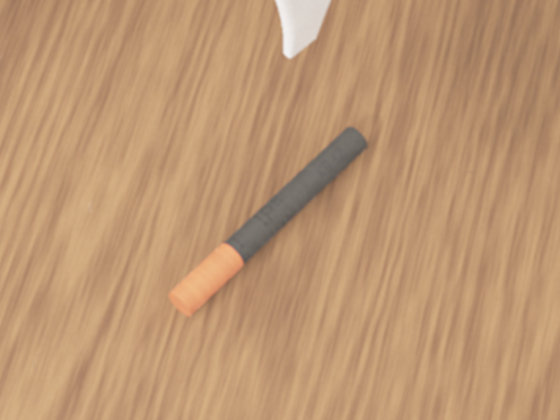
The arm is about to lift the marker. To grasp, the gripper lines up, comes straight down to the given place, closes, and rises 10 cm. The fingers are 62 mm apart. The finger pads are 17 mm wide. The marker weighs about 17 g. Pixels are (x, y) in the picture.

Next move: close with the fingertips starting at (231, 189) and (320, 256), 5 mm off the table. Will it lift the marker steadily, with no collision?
Yes
